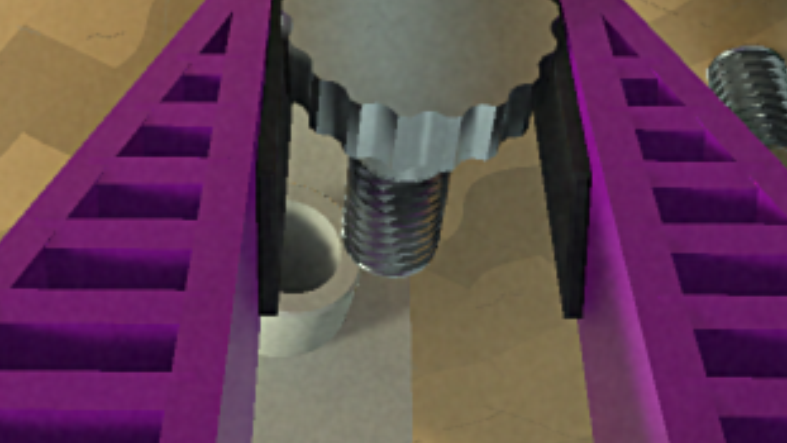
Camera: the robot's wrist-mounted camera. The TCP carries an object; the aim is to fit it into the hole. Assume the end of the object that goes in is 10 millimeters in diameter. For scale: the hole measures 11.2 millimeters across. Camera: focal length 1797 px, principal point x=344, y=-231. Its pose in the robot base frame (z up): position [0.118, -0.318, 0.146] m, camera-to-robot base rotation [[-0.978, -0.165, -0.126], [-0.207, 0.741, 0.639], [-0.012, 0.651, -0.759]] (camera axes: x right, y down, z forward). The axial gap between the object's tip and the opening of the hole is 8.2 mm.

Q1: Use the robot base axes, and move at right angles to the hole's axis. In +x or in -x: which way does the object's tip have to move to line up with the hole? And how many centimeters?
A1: +x, 0.89 cm

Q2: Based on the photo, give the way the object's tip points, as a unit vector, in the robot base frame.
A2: [-0.15, 0.99, -0.01]

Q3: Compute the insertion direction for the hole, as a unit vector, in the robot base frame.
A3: [0.00, 1.00, 0.00]

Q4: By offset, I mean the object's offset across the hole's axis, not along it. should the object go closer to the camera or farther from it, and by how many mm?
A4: farther from the camera, 0.7 mm

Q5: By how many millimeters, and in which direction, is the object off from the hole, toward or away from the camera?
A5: 0.7 mm toward the camera

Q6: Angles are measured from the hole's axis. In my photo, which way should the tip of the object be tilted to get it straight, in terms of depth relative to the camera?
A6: Toward the camera

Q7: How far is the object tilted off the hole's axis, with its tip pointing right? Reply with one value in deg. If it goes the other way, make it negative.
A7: 8

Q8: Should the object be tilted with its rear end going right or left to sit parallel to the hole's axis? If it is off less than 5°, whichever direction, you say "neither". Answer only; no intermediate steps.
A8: Right

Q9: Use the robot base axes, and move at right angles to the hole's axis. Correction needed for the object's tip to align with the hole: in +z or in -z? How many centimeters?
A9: -z, 0.32 cm

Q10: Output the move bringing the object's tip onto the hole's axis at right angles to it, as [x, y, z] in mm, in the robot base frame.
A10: [8.9, 0.0, -3.2]

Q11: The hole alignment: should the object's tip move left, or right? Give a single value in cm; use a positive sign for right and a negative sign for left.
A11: -0.94
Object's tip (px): x=390, y=237
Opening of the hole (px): x=287, y=245
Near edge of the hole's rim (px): x=270, y=289
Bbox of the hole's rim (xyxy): [233, 199, 340, 293]
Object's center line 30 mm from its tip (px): x=416, y=38
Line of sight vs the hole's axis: 36°
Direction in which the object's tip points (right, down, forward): [-0.06, 0.75, 0.65]
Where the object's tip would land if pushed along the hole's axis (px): x=371, y=283
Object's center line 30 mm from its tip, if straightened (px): x=466, y=41
